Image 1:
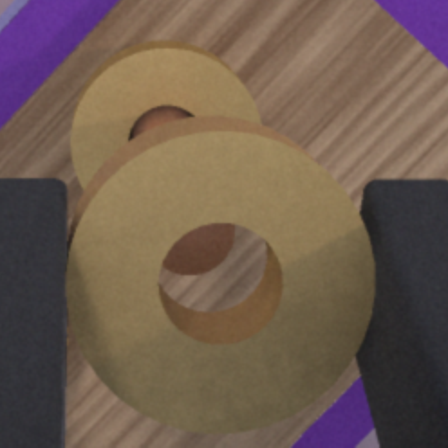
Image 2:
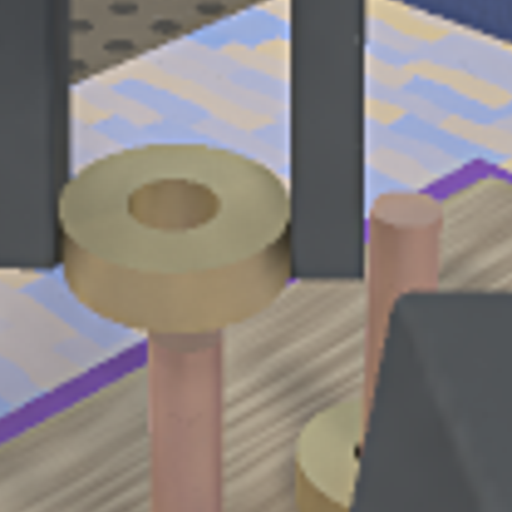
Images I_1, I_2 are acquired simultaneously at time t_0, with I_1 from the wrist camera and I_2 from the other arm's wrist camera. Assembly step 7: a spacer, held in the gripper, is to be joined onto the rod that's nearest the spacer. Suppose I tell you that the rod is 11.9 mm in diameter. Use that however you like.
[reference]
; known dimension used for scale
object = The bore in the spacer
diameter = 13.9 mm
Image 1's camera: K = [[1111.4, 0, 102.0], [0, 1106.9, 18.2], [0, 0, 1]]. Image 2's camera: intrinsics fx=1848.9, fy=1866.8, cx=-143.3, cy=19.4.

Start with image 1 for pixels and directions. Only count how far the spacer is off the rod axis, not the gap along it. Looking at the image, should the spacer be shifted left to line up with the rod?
Yes
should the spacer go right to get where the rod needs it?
no
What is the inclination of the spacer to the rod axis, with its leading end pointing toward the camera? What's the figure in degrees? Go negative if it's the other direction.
-2
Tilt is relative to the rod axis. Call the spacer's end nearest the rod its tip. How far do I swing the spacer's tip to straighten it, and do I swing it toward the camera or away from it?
2°, toward the camera
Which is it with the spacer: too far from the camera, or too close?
Too close to the camera, 0.6 mm.
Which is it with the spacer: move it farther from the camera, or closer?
Move it farther from the camera, 0.6 mm.
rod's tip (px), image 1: (189, 232)
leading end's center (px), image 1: (209, 256)
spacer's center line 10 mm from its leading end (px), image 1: (219, 281)
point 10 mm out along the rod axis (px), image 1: (196, 257)
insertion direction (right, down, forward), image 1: [0.00, -0.12, 0.99]
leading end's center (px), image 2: (175, 264)
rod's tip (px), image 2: (185, 329)
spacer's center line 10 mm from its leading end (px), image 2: (173, 209)
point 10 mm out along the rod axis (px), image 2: (185, 275)
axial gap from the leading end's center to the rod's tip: 12.6 mm
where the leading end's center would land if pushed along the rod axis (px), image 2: (176, 333)
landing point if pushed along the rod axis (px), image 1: (200, 225)
